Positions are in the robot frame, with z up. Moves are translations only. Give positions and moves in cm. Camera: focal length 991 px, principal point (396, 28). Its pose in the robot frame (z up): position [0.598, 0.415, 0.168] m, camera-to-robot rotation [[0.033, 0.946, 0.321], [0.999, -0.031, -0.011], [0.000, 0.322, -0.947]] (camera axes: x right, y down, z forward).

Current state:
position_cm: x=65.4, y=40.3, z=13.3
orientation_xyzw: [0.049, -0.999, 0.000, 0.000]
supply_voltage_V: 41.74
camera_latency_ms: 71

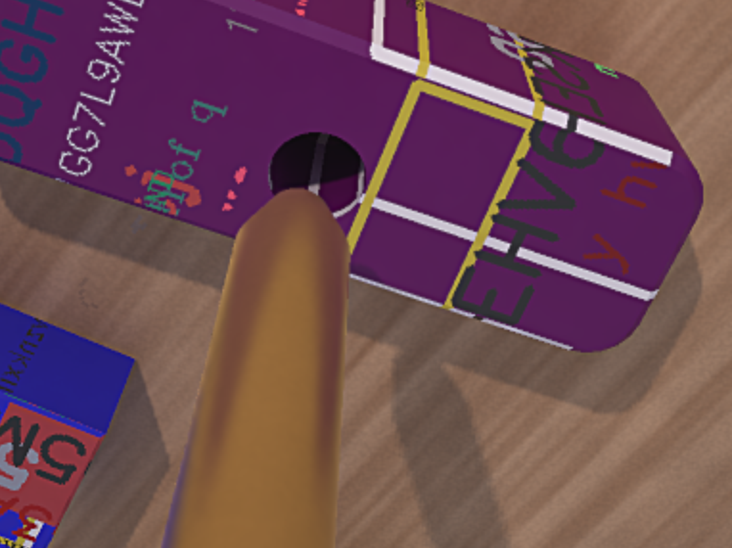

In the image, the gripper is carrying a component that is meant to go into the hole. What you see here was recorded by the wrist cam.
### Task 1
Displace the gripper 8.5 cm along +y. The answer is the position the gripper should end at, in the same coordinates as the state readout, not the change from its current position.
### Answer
x=65.4, y=48.8, z=13.3
